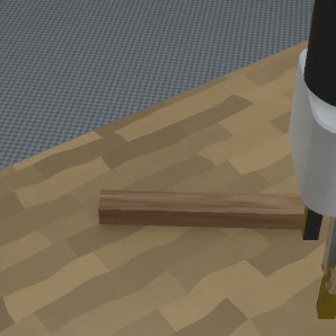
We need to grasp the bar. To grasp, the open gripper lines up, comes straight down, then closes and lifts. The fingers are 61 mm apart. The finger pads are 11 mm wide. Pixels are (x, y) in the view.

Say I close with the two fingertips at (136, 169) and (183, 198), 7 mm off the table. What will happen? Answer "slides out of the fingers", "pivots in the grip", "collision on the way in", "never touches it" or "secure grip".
collision on the way in
